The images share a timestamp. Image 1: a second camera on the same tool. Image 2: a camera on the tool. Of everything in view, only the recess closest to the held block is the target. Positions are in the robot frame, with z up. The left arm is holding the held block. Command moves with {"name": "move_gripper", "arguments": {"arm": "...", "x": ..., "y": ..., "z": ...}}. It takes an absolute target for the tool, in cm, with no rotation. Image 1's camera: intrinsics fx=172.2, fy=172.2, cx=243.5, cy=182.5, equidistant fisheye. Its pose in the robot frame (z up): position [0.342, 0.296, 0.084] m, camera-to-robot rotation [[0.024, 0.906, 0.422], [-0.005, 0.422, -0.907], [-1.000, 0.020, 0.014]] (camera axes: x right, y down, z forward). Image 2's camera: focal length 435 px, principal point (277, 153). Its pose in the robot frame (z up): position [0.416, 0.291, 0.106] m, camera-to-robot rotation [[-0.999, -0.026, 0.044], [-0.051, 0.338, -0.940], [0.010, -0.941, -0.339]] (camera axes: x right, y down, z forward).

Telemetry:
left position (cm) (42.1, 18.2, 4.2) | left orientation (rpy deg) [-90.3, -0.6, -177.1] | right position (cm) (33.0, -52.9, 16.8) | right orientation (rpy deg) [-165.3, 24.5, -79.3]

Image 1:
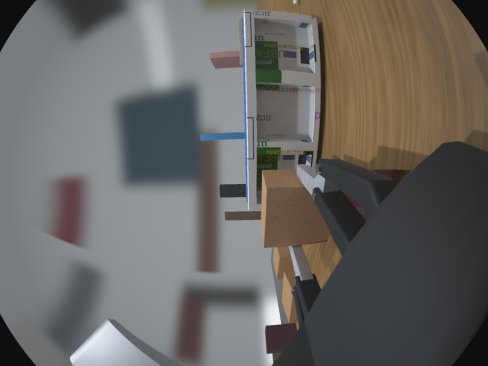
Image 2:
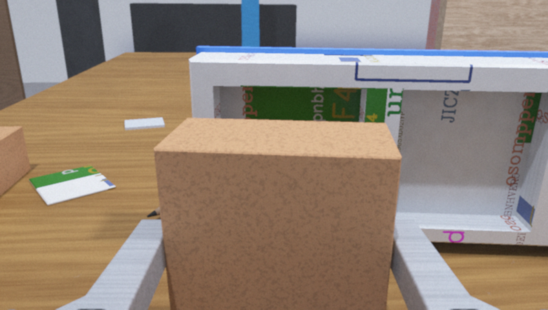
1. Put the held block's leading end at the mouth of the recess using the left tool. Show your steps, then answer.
Now at (42.1, 18.2, 4.2)
Move by (0.0, -4.1, 0.1)
x: 42.1 + 0.0 = 42.1
y: 18.2 - 4.1 = 14.1
z: 4.2 + 0.1 = 4.3
Final answer: {"name": "move_gripper", "arguments": {"arm": "left", "x": 42.1, "y": 14.1, "z": 4.3}}
